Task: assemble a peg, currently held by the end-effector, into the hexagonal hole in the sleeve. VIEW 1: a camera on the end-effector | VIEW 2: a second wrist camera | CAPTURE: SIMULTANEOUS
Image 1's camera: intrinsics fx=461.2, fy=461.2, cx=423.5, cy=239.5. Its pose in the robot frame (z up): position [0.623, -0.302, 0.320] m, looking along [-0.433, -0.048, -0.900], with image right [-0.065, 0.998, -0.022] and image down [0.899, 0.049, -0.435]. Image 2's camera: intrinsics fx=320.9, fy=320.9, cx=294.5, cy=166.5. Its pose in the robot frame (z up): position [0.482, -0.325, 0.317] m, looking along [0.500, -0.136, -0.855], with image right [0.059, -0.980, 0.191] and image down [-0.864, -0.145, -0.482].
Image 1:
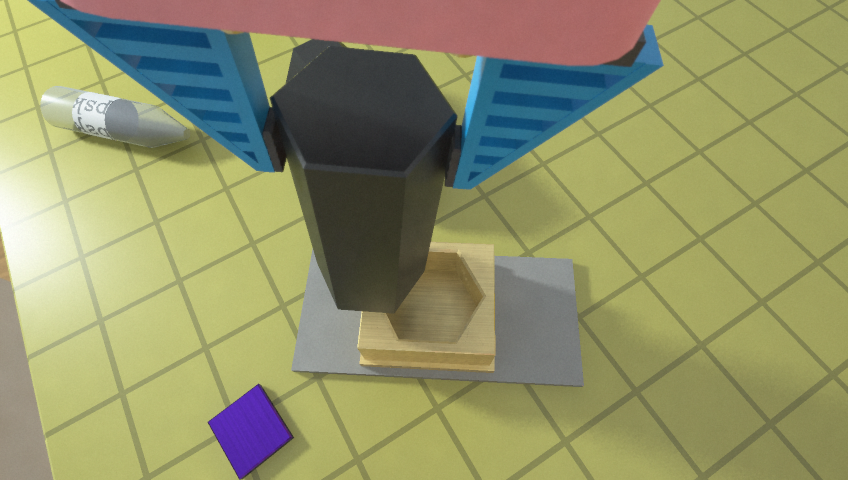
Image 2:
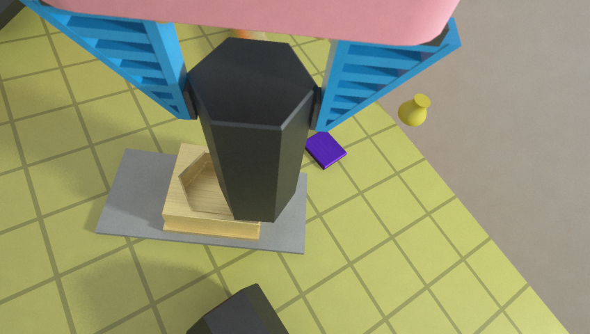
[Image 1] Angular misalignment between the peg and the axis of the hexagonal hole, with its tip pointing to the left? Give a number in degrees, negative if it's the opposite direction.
6.4
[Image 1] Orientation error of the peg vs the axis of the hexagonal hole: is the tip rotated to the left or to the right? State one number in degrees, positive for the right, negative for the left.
-6.4
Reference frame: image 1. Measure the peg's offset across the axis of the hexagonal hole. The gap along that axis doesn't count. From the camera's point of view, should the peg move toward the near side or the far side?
Toward the near side.
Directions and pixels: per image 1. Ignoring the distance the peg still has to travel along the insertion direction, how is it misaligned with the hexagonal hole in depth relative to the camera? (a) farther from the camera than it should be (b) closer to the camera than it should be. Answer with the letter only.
a
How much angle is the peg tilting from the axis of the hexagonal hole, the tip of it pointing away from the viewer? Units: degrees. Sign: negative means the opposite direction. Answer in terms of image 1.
-0.5
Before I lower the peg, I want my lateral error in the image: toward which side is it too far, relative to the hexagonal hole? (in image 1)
The left.
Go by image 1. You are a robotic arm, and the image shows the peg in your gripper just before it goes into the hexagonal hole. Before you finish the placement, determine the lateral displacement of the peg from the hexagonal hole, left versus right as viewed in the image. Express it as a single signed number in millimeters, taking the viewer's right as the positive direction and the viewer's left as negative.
-20 mm
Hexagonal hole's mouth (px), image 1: [428, 293]
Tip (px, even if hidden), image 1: [371, 268]
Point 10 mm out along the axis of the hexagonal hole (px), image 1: [428, 284]
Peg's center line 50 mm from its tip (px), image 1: [368, 197]
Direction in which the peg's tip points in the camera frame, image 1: [-0.08, 0.46, 0.88]
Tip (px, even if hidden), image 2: [257, 190]
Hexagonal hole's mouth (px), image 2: [218, 181]
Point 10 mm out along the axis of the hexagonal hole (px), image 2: [218, 173]
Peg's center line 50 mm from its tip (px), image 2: [255, 142]
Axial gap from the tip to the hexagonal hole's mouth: 8 mm
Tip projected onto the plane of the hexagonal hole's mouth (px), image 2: [256, 196]
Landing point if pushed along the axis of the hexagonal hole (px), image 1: [373, 275]
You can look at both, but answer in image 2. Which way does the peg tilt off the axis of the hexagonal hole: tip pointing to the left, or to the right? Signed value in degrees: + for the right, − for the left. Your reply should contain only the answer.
6.1
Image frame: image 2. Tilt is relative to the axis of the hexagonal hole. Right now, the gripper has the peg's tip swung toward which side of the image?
Right
